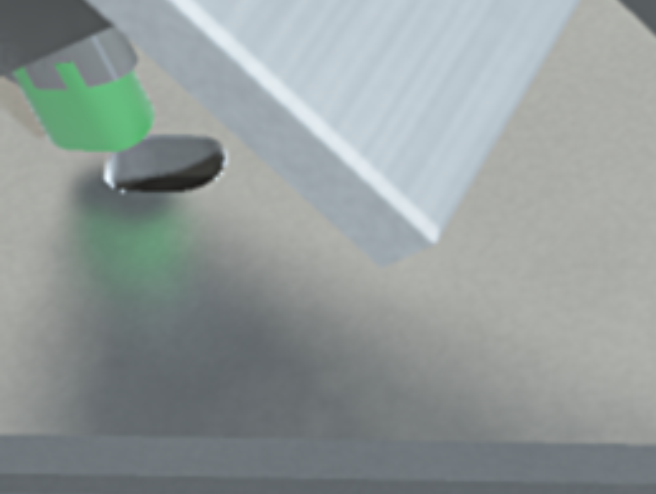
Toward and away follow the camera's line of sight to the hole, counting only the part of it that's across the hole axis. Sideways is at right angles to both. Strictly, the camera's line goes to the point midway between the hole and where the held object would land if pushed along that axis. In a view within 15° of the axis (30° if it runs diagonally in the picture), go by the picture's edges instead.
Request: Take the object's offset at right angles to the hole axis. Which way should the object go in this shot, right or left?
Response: It should go right.
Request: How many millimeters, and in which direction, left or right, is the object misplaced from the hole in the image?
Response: 3.8 mm, left
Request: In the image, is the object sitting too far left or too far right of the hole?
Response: Left
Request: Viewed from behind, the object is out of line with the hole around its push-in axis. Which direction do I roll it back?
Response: Counterclockwise
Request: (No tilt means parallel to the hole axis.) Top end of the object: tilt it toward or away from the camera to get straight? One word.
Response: toward
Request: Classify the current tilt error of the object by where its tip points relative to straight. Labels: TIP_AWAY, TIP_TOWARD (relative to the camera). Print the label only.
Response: TIP_TOWARD
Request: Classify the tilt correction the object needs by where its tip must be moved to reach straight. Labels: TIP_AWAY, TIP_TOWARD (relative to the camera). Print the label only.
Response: TIP_AWAY
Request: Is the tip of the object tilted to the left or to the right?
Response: The tip is tilted to the right.
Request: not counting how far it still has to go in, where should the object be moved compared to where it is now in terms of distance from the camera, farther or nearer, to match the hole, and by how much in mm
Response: nearer, 2.3 mm
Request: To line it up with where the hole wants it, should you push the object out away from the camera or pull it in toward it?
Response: Pull in
